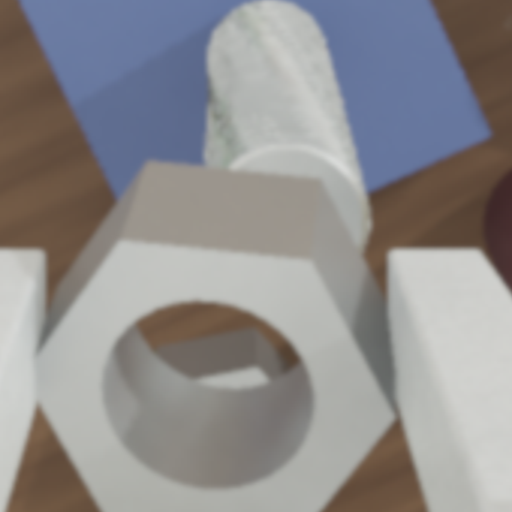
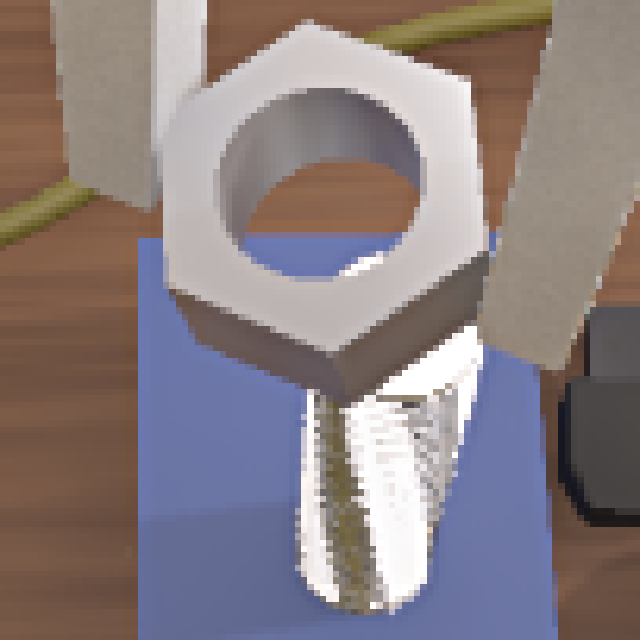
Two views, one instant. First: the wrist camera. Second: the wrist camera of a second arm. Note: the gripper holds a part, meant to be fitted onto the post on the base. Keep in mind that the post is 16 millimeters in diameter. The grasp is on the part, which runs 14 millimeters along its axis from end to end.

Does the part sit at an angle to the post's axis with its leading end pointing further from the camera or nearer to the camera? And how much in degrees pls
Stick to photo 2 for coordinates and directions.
6.5° further
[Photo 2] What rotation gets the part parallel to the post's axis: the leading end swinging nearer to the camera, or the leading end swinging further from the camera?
Nearer
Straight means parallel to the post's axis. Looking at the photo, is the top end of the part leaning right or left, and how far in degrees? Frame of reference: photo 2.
Left, 8.9°
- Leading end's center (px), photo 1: [226, 301]
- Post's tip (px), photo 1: [287, 222]
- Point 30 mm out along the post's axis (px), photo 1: [304, 364]
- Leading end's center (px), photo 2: [339, 247]
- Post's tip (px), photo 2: [400, 323]
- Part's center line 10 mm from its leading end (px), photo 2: [325, 200]
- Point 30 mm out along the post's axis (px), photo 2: [426, 155]
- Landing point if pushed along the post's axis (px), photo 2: [333, 318]
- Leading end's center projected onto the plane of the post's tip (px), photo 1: [225, 243]
